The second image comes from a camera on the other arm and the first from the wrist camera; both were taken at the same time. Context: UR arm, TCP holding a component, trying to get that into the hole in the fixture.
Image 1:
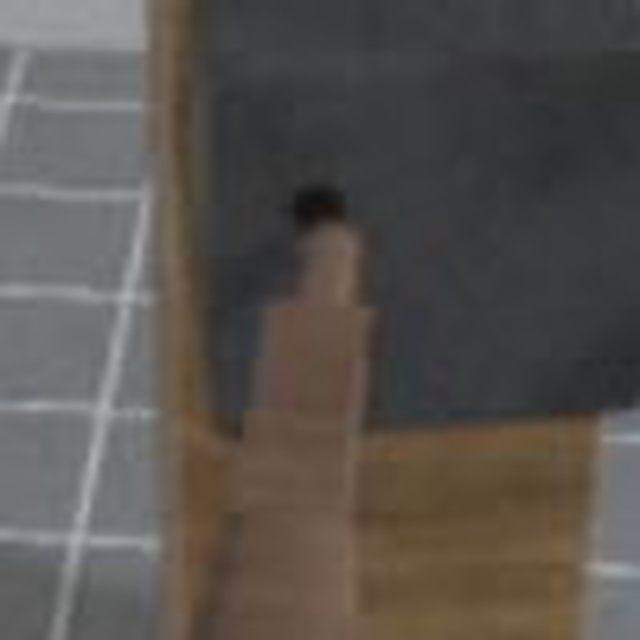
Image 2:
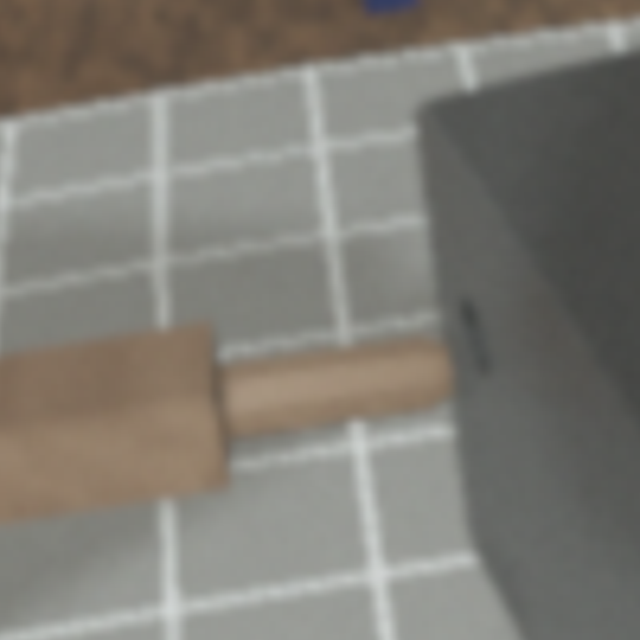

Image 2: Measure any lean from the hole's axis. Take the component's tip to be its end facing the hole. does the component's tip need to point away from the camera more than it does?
yes
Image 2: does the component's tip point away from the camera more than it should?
no
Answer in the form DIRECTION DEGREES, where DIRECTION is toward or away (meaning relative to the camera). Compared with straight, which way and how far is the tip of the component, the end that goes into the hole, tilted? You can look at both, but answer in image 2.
toward 10.9
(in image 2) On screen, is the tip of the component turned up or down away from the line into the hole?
down
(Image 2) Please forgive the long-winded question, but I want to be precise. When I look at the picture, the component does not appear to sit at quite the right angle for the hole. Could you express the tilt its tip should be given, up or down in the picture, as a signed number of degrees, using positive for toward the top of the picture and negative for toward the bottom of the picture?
+8.4°
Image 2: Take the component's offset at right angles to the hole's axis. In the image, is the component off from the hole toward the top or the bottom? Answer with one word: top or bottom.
bottom
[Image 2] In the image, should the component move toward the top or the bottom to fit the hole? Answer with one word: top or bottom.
top
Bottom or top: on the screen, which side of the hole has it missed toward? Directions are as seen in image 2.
bottom
